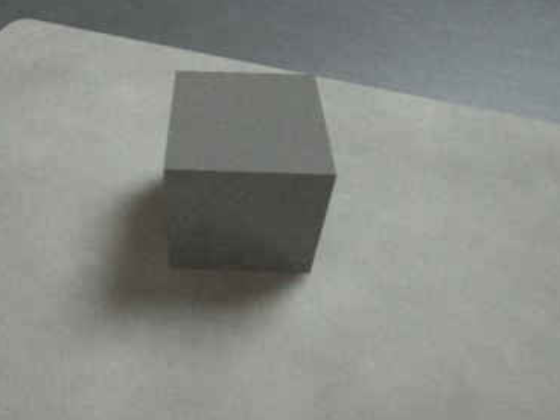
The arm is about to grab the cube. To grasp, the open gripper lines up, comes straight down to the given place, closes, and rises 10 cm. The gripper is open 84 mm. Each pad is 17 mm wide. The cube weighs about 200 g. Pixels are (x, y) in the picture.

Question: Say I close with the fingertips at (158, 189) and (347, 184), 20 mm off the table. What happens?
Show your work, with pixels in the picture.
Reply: Way in: clear.
The fingers overlap it by 40 mm from their tips.
Width at the pads: 60 mm
Once gripped, the pads press on it head-on.
Weight: about 200 g
Center of mass: (242, 170), 1 mm horizontally from the middle of where it's gripped
The pads can hold that.
Answer: It's held firmly, and lifts cleanly.
